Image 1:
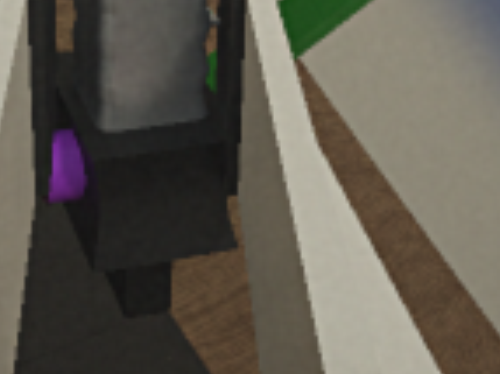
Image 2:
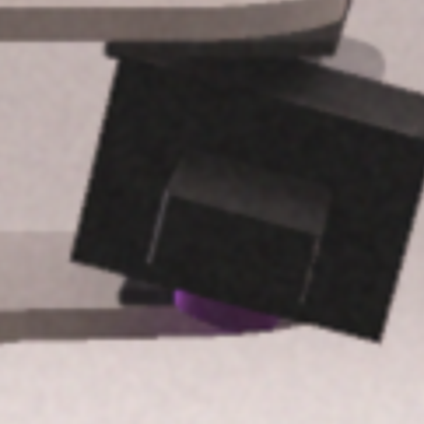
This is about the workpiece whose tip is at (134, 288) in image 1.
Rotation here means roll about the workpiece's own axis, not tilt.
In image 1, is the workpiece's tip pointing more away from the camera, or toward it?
Away
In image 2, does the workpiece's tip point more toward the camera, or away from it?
Toward
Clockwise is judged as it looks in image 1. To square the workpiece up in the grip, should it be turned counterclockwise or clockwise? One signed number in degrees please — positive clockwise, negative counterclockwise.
16
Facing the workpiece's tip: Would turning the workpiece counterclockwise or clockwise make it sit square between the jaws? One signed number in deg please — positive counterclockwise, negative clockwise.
16
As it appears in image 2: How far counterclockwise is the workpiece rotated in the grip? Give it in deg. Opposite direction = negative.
-16
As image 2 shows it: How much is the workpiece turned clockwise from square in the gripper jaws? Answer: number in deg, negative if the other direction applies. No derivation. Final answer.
16
